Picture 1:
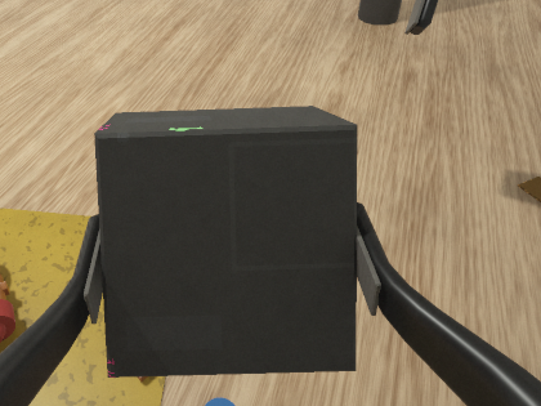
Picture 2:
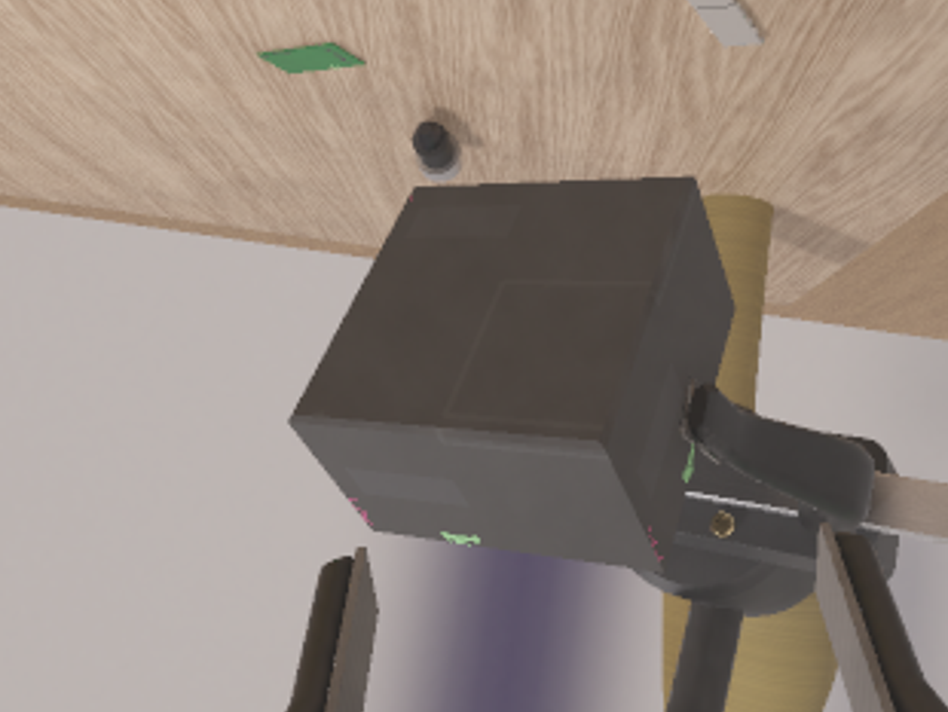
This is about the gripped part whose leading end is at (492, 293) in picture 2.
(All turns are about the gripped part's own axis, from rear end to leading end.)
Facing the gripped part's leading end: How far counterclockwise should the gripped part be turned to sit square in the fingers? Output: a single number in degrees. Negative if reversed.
-2
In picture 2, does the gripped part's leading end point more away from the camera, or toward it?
Toward
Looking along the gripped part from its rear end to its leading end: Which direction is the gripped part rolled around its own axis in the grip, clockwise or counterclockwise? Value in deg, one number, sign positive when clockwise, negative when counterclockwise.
+2
